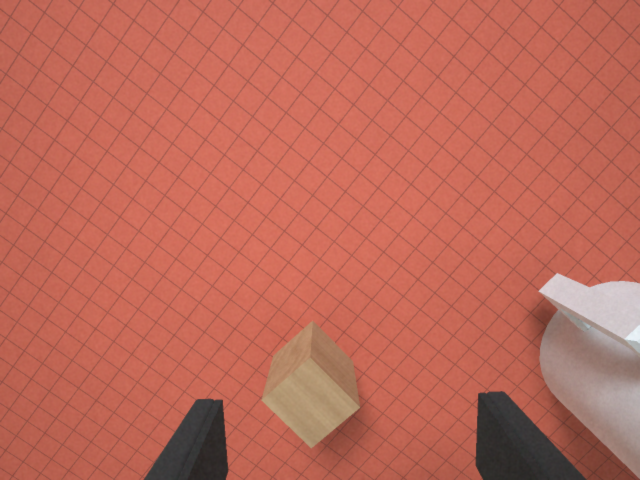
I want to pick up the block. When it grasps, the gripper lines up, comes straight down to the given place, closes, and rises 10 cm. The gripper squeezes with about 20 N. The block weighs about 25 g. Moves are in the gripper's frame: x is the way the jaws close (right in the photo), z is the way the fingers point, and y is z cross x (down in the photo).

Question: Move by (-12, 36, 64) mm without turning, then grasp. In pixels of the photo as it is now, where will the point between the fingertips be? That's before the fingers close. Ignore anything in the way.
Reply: (315, 411)

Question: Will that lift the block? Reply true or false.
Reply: false
